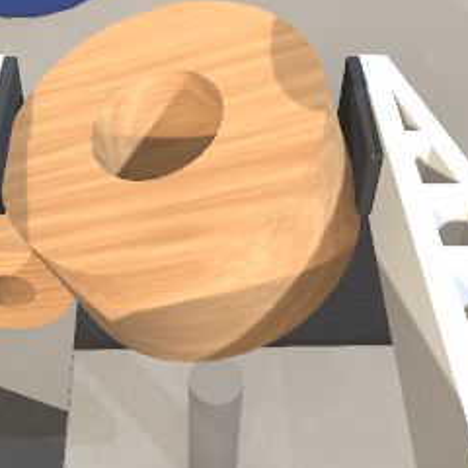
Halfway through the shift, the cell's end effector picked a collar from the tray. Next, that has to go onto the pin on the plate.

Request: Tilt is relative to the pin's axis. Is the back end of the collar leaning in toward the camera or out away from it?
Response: toward
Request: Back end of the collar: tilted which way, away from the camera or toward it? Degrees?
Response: Toward the camera, 8°
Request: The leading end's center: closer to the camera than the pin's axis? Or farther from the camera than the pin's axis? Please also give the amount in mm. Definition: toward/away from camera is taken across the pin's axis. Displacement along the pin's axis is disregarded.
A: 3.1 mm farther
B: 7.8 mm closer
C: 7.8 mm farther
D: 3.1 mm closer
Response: D
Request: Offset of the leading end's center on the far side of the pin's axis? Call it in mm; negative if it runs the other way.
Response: -3.1
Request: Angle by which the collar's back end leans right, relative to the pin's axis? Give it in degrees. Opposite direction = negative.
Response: -18
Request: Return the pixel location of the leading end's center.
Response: (211, 222)
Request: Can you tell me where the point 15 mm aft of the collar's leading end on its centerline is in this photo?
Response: (172, 152)
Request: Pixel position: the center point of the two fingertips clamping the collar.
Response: (181, 84)
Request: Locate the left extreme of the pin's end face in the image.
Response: (188, 377)
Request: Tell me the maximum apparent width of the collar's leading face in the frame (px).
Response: 299
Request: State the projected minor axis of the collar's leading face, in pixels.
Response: 240
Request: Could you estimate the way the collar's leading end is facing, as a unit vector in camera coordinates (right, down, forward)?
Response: [0.32, 0.61, 0.72]
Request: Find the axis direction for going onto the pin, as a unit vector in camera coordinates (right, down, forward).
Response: [0.00, 0.73, 0.68]
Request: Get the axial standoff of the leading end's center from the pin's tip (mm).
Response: 42.0
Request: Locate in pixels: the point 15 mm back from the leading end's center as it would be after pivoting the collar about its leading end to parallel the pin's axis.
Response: (214, 135)
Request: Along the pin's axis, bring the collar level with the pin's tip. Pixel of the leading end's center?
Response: (205, 395)
